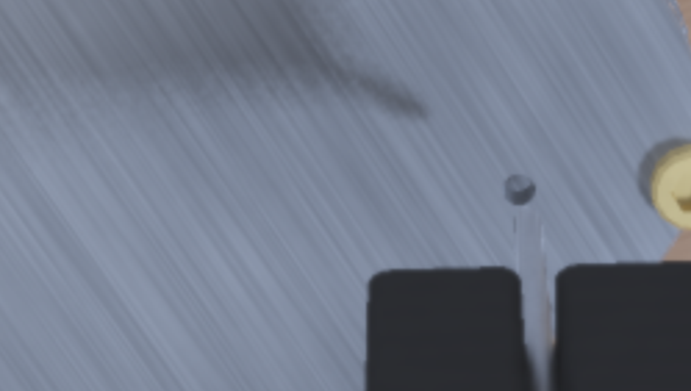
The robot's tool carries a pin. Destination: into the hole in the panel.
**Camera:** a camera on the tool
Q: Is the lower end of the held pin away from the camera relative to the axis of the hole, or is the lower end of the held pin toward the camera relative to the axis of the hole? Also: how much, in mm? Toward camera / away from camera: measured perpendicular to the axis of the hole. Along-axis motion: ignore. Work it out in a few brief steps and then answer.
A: Leading end at [525, 207], hole at [518, 189]
Gap along the axis ≈ 9.6 mm
Pushed straight in, it lands at [521, 161]
Its miss has a component of 28.2 px toward the camera
Scale that way ≈ 12.71 px/mm
Offset = 28.2 / 12.71 = 2.2 mm
Answer: toward, 2.2 mm

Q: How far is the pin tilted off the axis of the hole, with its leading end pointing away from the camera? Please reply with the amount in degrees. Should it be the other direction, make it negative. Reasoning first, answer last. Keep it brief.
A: If it were straight, the pin would be seen about 21° from end-on
It's seen about 21° from end-on
Its rear end leans 21 - 21 = 0°
Answer: 0
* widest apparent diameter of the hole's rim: 33 px
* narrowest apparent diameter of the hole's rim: 31 px
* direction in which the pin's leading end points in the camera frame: [0.02, -0.28, 0.96]
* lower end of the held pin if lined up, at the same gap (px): [522, 236]
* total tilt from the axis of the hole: 0 degrees
